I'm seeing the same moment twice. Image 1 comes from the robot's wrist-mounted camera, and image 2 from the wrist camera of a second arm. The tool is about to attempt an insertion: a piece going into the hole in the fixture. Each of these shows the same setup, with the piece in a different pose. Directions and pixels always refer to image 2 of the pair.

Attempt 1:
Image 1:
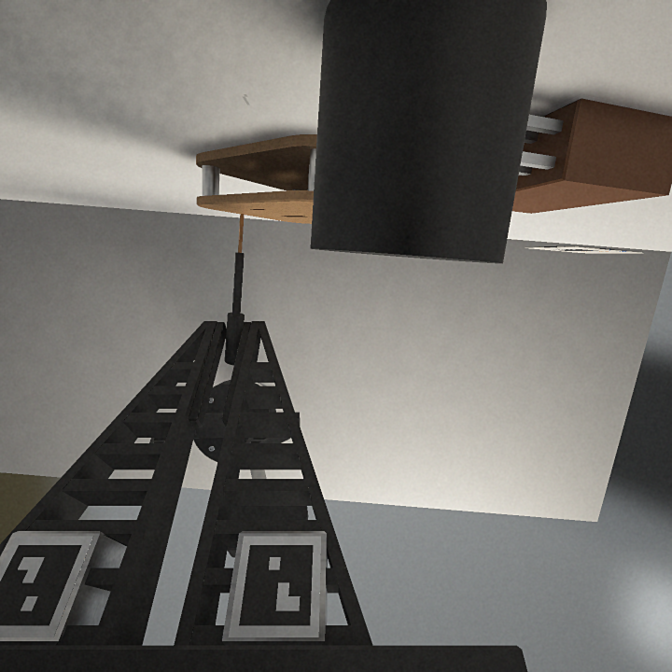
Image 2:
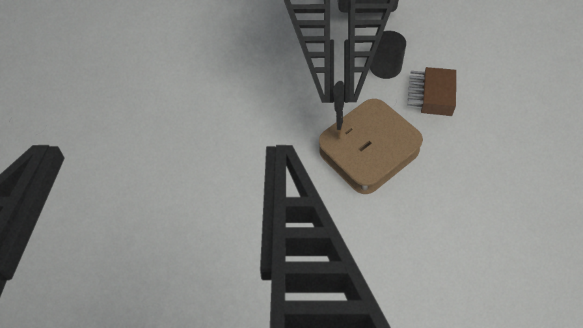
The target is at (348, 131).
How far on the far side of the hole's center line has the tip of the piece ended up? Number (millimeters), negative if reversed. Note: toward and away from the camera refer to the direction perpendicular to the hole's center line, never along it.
-5.0

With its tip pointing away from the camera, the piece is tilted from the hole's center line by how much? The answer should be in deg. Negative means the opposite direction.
-2

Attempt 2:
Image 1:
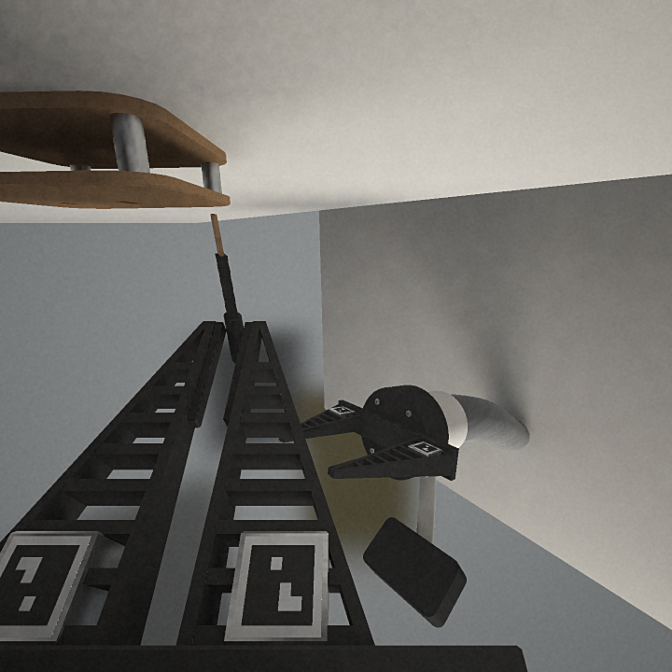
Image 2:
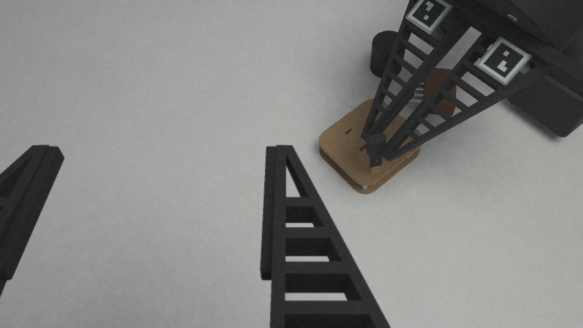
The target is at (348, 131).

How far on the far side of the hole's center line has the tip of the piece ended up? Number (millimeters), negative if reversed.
-29.1

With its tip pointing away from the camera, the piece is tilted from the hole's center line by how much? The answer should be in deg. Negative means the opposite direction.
8
